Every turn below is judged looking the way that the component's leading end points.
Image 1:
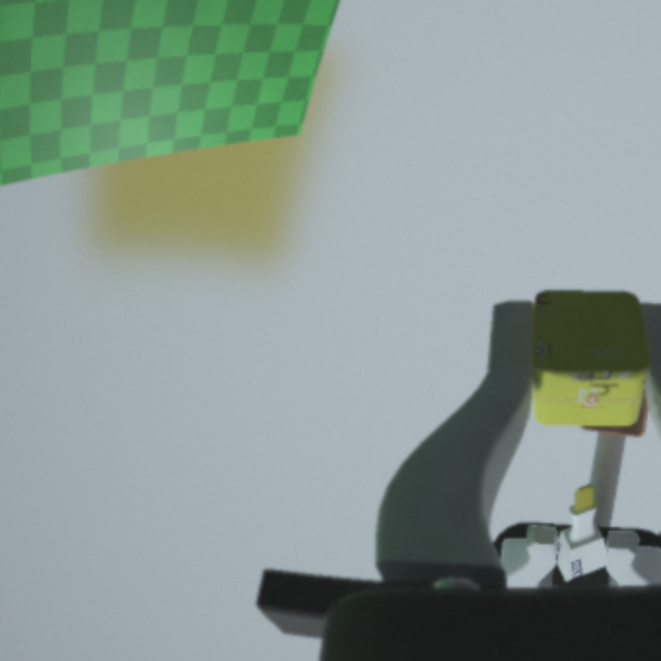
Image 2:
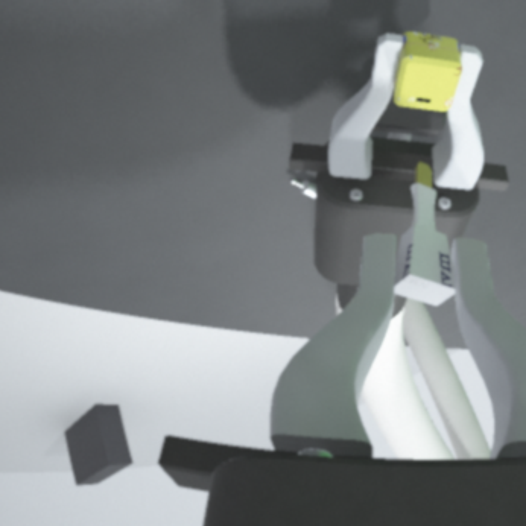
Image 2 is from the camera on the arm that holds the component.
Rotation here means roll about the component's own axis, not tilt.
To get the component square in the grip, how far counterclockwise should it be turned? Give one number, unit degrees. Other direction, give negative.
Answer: 27
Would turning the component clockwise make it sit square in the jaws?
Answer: no
